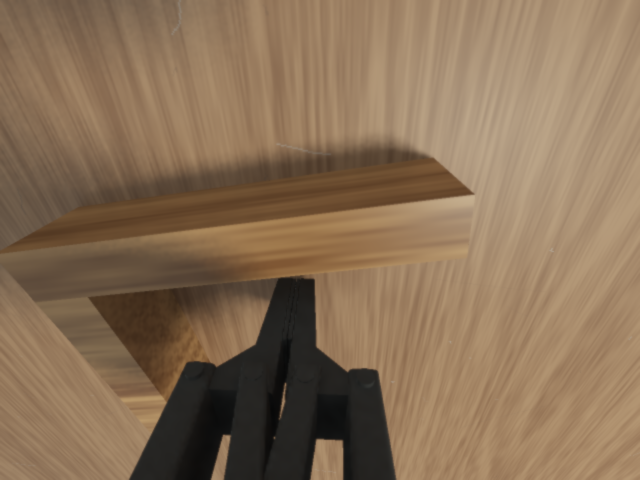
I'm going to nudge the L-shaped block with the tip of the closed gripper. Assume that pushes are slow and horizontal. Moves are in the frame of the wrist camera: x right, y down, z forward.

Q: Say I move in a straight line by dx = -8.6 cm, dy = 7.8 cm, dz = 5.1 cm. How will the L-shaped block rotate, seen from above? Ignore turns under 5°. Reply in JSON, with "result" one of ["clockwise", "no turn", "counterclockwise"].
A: {"result": "clockwise"}

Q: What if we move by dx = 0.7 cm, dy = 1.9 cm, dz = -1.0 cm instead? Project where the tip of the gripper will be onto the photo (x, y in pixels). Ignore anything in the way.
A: [314, 356]

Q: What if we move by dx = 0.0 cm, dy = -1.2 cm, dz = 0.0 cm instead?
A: [297, 270]

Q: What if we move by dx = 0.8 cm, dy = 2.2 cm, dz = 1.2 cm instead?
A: [316, 345]

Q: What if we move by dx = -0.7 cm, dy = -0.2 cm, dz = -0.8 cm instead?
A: [277, 300]
